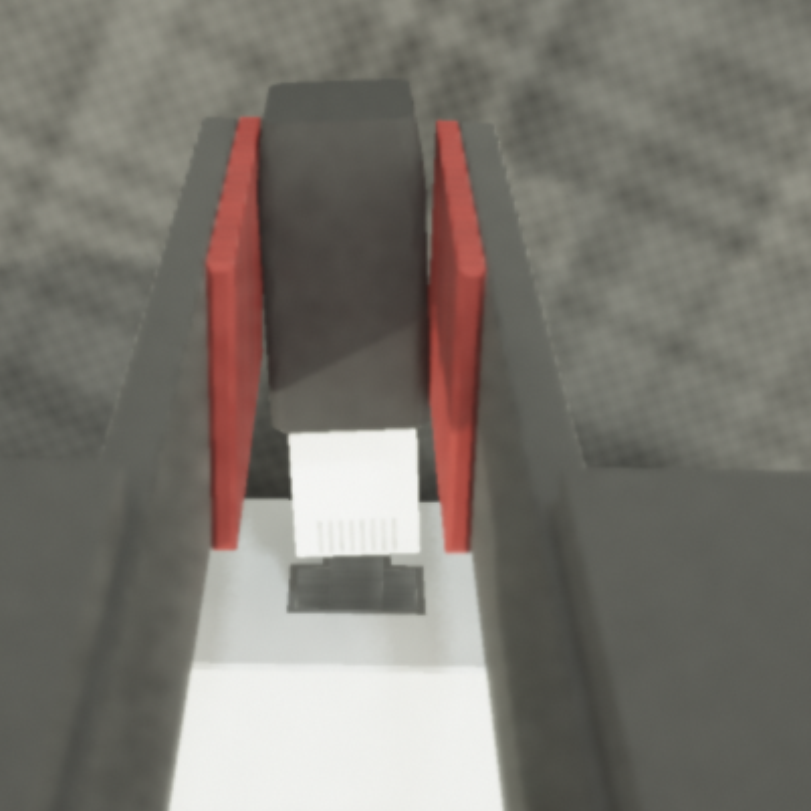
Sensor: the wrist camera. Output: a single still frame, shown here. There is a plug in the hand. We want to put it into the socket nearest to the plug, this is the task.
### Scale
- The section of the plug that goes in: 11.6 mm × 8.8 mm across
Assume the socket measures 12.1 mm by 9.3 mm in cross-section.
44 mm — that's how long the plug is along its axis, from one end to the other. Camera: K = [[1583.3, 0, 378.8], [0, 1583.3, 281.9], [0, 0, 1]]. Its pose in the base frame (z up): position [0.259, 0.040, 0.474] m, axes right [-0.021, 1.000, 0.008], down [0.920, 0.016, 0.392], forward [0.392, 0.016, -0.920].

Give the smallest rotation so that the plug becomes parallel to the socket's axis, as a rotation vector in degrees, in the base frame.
[0, 1, -3]

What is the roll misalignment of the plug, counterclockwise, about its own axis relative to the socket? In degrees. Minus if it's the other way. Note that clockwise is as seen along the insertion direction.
+0.3

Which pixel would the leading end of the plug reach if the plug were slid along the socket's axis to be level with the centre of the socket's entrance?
(356, 603)

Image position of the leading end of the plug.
(358, 537)

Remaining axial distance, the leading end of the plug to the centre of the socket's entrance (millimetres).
7.6 mm

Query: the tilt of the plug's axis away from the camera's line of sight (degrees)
58.6

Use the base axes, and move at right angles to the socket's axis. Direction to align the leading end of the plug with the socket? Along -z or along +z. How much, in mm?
2.4 mm -z

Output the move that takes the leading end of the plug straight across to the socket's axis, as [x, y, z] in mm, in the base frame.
[0.0, 0.0, -2.4]

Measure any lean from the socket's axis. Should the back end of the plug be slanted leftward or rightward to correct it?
It should be slanted rightward.

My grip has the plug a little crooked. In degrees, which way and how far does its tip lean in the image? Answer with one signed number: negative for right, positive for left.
-3.3°

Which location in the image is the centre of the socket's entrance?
(356, 589)

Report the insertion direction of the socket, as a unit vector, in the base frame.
[1.00, 0.00, 0.00]

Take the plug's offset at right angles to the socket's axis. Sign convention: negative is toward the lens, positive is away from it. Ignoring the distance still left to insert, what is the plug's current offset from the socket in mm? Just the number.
-2.4

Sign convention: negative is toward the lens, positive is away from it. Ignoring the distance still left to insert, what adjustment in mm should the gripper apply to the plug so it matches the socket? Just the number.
2.4

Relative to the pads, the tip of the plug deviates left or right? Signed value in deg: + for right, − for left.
+3.3

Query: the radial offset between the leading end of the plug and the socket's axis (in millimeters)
2.4
